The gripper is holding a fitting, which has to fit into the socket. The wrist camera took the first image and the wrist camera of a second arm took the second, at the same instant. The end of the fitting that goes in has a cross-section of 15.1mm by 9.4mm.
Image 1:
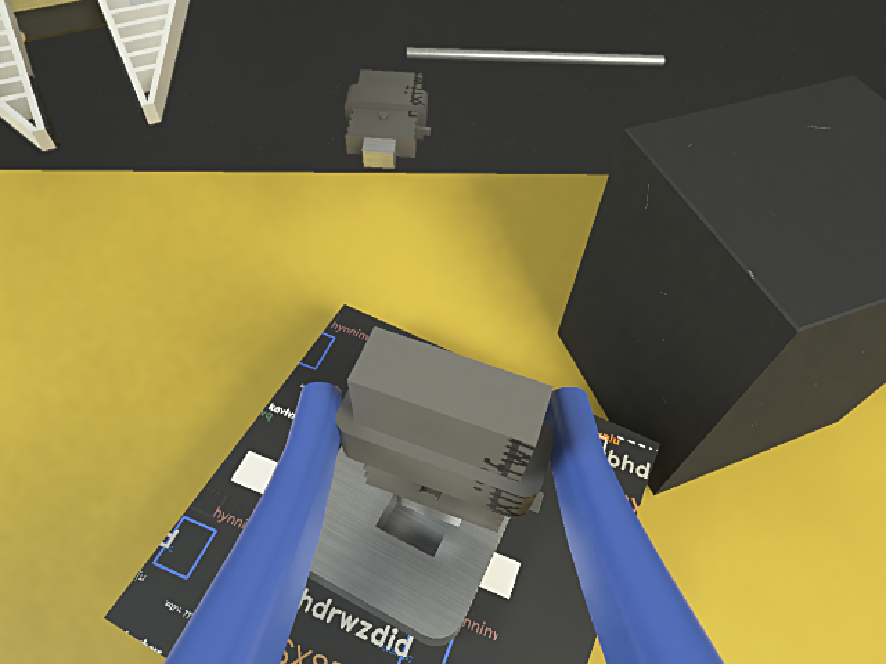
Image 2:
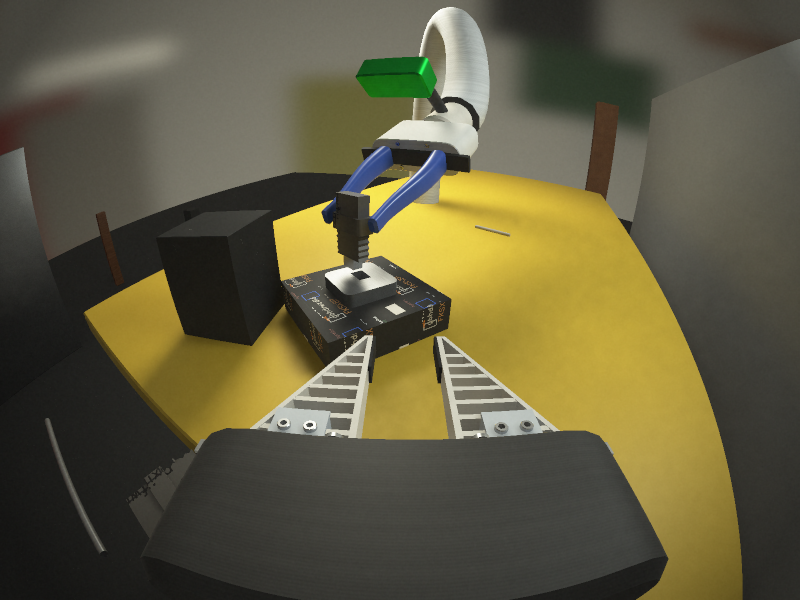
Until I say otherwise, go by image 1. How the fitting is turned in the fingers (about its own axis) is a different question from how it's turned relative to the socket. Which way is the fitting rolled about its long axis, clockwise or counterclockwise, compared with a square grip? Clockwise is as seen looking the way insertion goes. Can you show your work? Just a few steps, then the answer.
Across its tip, its midline runs from (410, 489) to (463, 509)
Square in the fingers, that would run from (408, 498) to (464, 500)
So it's rolled about 19° clockwise
=> Clockwise

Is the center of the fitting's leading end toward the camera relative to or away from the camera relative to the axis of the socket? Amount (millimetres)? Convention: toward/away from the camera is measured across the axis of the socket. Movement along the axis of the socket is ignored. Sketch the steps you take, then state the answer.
Image 1: tip at (436, 499), socket at (414, 522)
Image 2: tip at (353, 266), socket at (360, 275)
Let g be the gap along the axis, d the offset away from image 1's camera, and s the offset to the right in image 1
s ≈ 5.5 mm
In image 1 it looks 5.4 mm out along the axis: 0.31 g + 0.95 d - 0.05 s = 5.4
In image 2 it looks 7.6 mm out along the axis: 0.9 g - 0.35 d + 0.26 s = 7.6
Solving: g = 8.1 mm, d = 3.3 mm
=> Away, 3.3 mm

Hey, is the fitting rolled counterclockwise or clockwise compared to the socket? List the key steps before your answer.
Across its tip, its midline runs from (410, 489) to (463, 509)
Matched to the socket, that would run from (411, 486) to (461, 512)
So it's rolled about 7° counterclockwise
=> Counterclockwise

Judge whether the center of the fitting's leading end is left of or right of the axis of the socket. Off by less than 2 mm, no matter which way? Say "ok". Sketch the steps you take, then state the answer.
Tip at (436, 499), socket at (414, 522)
Gap along the axis ≈ 8.1 mm
Pushed straight in, it lands at (435, 510)
Its miss has a component of 20.9 px right
Scale that way ≈ 3.79 px/mm
Offset = 20.9 / 3.79 = 5.5 mm
=> Right

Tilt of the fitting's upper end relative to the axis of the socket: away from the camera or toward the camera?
Toward
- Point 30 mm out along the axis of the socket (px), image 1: (414, 478)
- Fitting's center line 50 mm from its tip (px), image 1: (446, 418)
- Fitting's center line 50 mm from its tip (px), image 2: (352, 210)
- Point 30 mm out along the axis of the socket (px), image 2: (359, 243)
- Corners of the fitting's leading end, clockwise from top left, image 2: (344, 265), (352, 263), (361, 267), (353, 270)
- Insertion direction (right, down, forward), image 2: [-0.02, 0.87, 0.50]
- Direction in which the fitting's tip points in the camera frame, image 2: [-0.04, 0.89, 0.46]
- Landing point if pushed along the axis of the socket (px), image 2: (353, 275)

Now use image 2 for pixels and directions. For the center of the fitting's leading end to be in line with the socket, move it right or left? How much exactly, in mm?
Right, 6.4 mm

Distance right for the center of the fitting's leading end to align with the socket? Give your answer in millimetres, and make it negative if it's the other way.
6.4
